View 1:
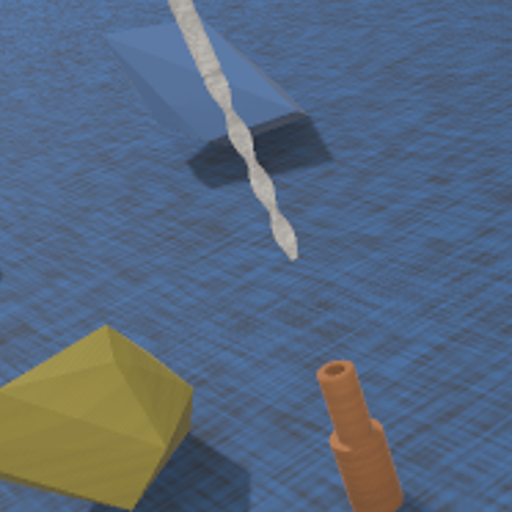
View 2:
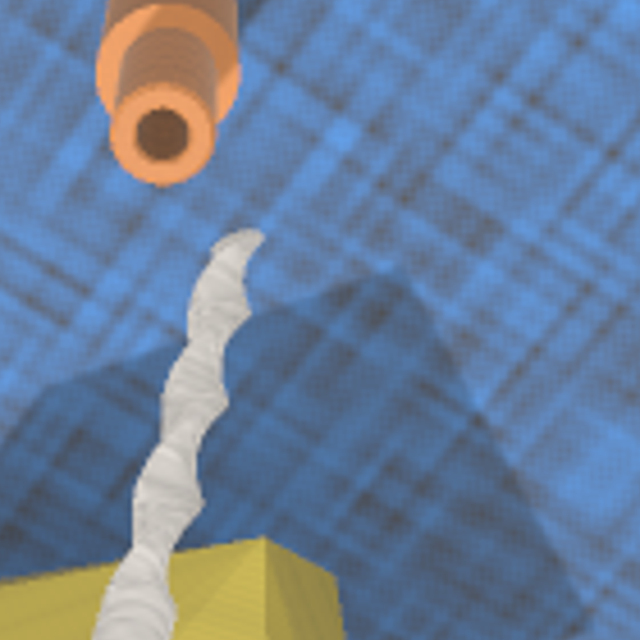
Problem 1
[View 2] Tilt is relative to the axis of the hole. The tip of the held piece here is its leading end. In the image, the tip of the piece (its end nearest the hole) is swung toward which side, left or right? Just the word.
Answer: right

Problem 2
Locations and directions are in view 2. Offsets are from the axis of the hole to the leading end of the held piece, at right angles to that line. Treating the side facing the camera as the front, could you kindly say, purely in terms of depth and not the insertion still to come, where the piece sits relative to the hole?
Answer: In front of it

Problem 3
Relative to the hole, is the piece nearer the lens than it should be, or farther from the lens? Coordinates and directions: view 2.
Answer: Nearer

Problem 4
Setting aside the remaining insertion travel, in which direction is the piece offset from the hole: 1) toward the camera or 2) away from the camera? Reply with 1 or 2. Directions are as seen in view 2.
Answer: 1

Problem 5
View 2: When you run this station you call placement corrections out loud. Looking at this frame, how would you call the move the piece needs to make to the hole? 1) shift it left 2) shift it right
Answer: 1

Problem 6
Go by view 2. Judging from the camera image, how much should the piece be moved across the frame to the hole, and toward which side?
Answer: 5.5 mm toward the left

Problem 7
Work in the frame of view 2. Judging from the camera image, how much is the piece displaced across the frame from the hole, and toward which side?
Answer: 5.5 mm toward the right

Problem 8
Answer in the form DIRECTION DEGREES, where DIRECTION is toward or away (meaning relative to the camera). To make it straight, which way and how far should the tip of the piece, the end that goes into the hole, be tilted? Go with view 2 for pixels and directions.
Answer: away 12

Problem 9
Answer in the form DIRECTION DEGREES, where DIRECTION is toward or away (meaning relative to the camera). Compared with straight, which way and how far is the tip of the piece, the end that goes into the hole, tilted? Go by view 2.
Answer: toward 12
